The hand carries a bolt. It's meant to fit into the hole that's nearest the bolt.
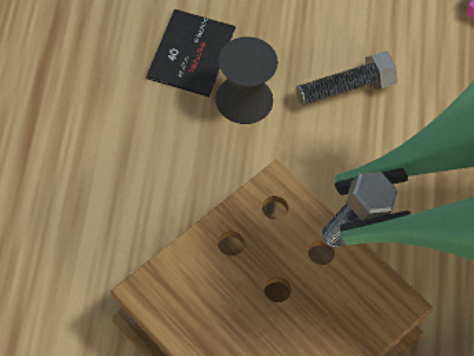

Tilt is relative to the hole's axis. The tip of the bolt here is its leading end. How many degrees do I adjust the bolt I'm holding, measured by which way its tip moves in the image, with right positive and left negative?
15°
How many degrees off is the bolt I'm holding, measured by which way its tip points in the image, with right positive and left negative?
-15°
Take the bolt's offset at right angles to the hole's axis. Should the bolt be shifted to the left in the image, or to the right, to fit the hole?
It should be shifted to the left.
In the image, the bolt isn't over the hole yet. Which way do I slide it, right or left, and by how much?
Left, 2 mm
